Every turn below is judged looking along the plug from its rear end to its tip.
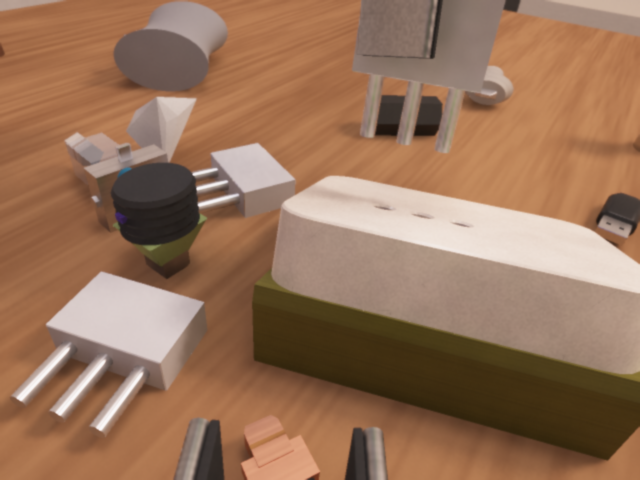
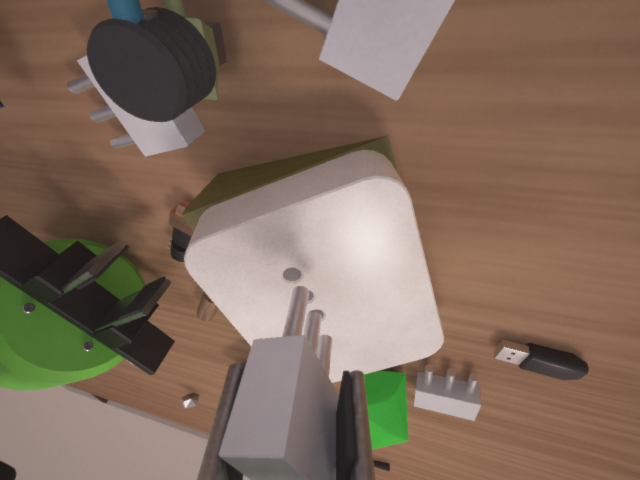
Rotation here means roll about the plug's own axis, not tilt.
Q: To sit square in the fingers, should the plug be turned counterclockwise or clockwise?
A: clockwise

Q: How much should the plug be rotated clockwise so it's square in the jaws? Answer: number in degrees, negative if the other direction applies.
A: 21
